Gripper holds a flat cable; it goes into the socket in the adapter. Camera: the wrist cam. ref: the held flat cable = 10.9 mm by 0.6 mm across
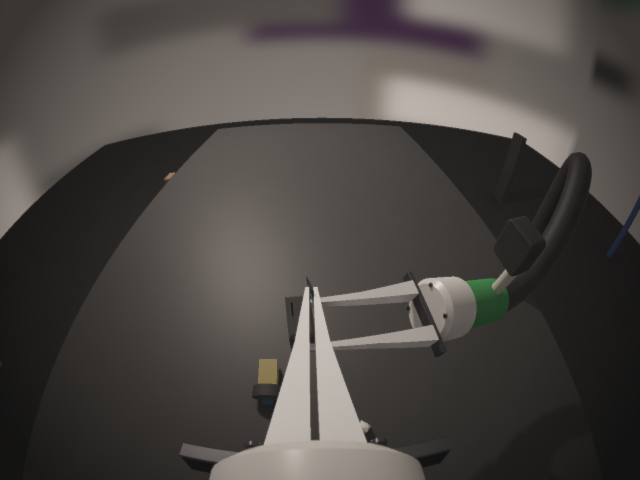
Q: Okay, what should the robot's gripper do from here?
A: Swing the flat cable's tail end 3° to the right and 3° further from the camera, pivoting on its tip. Turn it 17° clockwise, as seen from its tail end. Shift the flat cable 14.7 mm to the left and 6.5 mm nearer to the camera. Then slide it straight in.

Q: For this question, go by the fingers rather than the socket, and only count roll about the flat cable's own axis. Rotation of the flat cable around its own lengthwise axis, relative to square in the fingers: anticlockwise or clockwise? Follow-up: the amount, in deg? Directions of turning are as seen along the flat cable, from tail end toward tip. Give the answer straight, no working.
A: anticlockwise, 24°
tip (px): (311, 300)
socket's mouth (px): (292, 309)
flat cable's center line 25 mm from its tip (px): (309, 283)
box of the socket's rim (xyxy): [290, 302, 293, 316]
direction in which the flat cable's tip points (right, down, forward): [0.03, 0.63, 0.77]
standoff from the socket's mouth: 0.4 mm
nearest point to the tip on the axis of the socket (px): (292, 309)
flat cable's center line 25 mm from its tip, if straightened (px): (311, 281)
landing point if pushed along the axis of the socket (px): (311, 300)
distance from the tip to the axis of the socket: 16.1 mm
